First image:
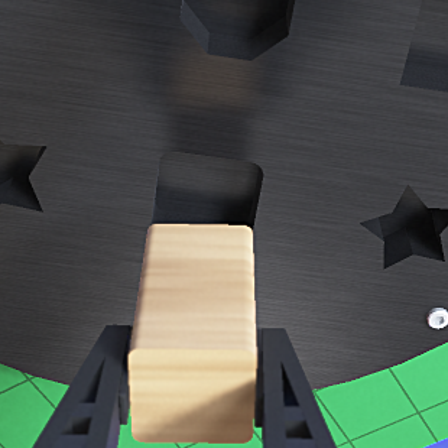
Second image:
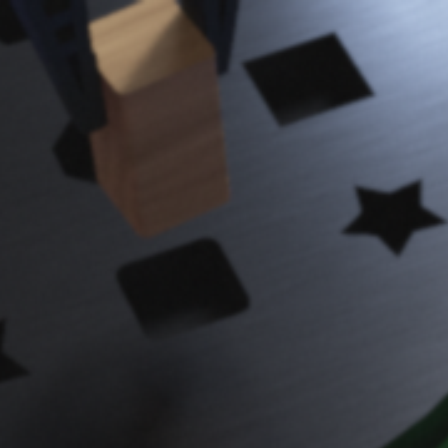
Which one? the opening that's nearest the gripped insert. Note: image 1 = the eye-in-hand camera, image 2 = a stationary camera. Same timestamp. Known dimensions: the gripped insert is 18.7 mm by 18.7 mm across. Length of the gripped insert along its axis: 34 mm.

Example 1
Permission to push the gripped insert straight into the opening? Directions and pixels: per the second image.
Not yet. Roll the gripped insert 8 degrees clockwise, as seen from its tail end. Then push it straight in.
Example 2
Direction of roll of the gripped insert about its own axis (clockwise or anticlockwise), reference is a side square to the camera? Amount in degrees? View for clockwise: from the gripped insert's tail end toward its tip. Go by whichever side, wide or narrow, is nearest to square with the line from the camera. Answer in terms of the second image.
anticlockwise, 23 degrees
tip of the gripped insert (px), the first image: [199, 268]
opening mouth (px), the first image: [206, 202]
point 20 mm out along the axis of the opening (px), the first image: [202, 256]
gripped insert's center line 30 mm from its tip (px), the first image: [193, 379]
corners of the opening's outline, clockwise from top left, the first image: [160, 149], [265, 164], [248, 251], [148, 238]
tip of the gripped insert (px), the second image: [164, 188]
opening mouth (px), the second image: [182, 288]
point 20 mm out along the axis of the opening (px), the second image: [171, 213]
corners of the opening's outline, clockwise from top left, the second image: [110, 269], [214, 233], [255, 308], [150, 345]
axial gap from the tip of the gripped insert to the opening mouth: 25 mm
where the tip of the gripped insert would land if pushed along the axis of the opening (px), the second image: [178, 285]
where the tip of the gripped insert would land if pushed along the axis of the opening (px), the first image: [204, 197]
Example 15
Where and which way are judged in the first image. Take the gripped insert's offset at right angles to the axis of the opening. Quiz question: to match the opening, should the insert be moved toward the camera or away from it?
Away from it
